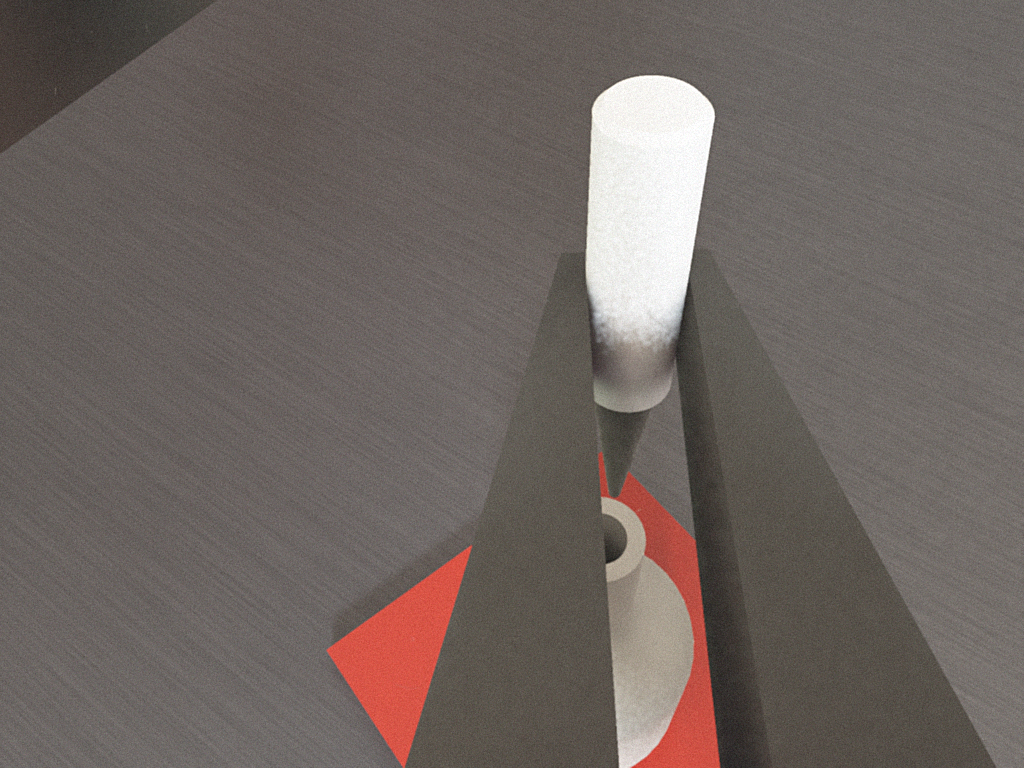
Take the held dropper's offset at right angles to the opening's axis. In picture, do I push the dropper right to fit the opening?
No
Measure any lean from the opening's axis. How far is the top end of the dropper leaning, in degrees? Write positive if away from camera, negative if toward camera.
+6°
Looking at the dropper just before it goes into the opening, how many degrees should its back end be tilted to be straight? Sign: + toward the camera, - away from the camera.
+6°
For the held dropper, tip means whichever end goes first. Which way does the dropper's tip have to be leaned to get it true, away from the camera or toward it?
Away
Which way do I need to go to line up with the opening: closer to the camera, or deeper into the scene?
Deeper into the scene.
